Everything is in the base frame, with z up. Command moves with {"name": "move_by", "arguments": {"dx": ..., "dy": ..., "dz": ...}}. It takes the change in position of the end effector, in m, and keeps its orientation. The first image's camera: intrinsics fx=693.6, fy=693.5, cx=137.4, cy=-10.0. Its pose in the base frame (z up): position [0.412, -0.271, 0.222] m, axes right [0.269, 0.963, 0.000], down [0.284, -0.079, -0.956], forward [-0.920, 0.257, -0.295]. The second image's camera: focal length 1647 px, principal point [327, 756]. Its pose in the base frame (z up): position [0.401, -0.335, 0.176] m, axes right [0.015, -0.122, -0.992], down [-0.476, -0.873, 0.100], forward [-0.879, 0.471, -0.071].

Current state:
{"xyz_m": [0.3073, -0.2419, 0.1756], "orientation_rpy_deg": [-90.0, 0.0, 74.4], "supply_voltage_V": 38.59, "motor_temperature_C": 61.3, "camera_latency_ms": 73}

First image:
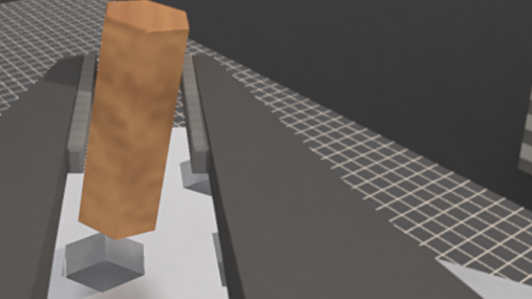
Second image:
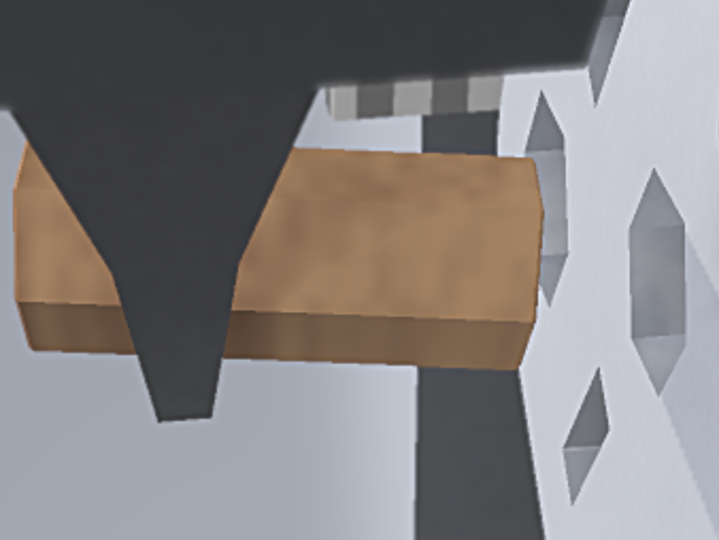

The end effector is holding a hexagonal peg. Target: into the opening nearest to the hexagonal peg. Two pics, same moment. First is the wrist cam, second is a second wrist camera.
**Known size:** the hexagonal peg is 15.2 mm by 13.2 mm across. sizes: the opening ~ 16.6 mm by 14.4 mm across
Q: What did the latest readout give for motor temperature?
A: 61.3 C
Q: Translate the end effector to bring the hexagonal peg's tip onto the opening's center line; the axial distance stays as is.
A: {"name": "move_by", "arguments": {"dx": -0.0005, "dy": -0.0024, "dz": 0.0000}}
